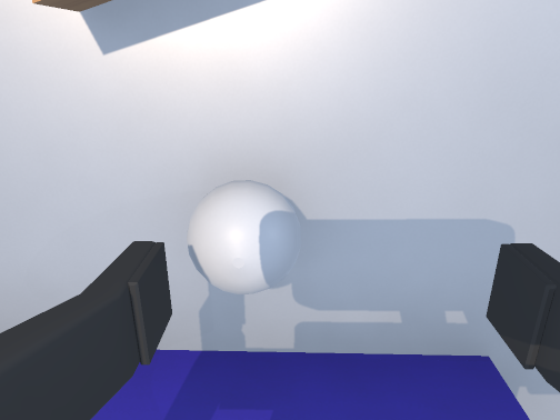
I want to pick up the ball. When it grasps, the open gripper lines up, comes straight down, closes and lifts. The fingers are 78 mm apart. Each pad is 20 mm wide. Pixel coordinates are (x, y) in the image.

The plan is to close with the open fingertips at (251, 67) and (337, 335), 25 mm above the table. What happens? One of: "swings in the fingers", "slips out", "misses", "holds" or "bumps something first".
slips out
